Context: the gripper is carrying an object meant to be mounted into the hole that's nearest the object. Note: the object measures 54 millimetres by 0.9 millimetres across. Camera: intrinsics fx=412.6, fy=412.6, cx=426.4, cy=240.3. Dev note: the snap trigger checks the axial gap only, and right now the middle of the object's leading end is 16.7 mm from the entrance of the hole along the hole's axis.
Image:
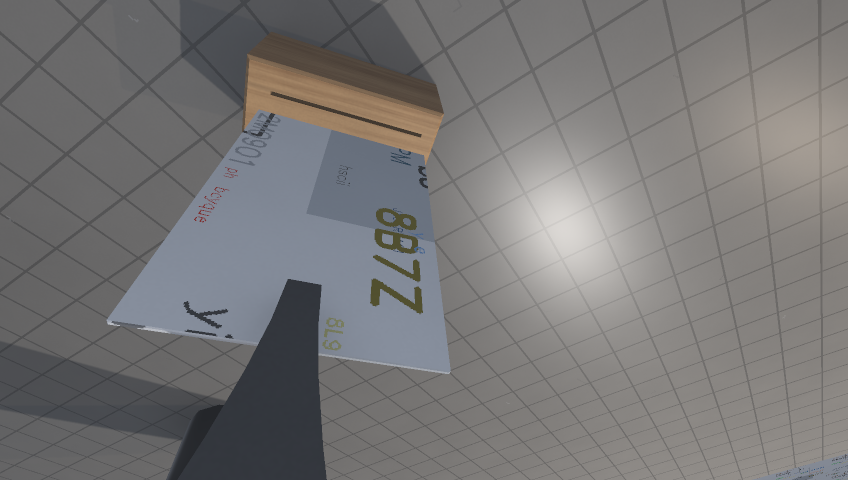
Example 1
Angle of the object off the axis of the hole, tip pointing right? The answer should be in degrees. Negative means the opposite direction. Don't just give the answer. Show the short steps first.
Tip at [345, 134]
50 mm back along its center line: [324, 222]
If it were straight, that would be at [326, 222]
The difference has a component of 1.6 px left
At about 4.46 px/mm, that's 1.6 / 4.46 = 0.4 mm
Its tail end leans asin(0.4 / 50) = 0° that way
Final answer: 0
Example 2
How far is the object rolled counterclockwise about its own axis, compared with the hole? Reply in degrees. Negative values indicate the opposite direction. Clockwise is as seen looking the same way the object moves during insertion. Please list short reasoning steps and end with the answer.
Across its tip, its midline runs from [263, 111] to [419, 155]
Matched to the hole, that would run from [263, 111] to [419, 155]
So it's rolled about 0°
Final answer: 0
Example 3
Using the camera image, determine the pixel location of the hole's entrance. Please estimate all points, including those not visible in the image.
[349, 115]
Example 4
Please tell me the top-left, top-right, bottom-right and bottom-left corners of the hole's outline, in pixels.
[273, 91], [419, 133], [418, 137], [273, 95]
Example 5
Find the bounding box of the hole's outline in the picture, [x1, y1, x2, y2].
[273, 91, 419, 137]
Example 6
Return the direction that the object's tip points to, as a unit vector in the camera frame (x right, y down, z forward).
[-0.06, -0.61, 0.79]
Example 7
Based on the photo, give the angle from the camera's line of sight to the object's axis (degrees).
24°
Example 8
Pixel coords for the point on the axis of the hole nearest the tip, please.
[345, 134]
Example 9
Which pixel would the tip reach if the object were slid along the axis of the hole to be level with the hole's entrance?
[349, 115]
